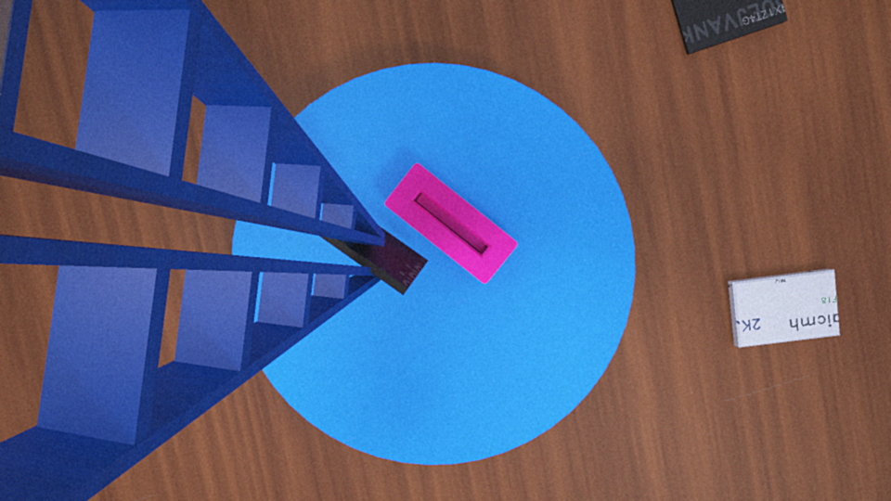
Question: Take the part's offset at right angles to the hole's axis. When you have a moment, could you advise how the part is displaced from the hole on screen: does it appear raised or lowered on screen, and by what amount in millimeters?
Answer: Lowered, 4 mm
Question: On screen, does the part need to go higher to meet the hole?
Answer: Yes
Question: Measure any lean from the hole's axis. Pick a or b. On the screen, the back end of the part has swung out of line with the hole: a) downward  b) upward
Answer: a
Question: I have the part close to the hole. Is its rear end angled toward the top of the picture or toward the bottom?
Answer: Bottom
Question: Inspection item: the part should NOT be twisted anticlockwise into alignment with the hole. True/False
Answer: True
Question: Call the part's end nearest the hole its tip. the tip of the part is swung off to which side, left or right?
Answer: right
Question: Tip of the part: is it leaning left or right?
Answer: Right.
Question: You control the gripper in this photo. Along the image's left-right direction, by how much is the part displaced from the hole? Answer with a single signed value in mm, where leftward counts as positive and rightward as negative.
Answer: +17 mm
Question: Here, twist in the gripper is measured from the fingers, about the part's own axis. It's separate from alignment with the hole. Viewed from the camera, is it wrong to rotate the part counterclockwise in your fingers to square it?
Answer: No
